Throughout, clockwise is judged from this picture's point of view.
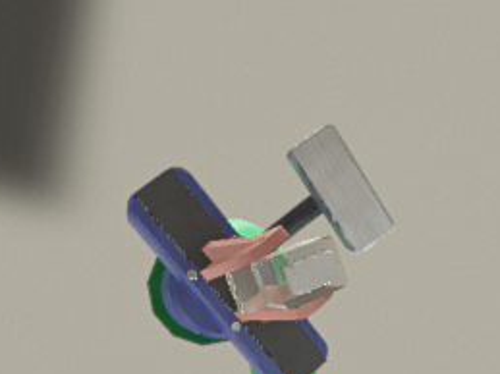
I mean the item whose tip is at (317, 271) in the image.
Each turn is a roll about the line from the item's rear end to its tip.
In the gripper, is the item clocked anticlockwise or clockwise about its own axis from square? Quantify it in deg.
17.6° clockwise
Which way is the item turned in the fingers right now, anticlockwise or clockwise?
clockwise
